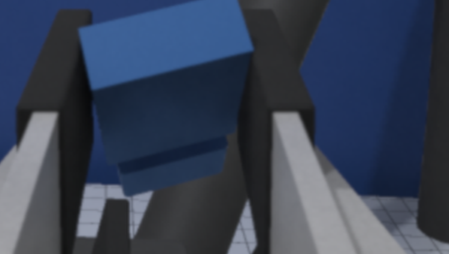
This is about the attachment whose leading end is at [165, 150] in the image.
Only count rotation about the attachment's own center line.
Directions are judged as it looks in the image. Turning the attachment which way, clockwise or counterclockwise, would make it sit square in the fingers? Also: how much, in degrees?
clockwise, 14.4°
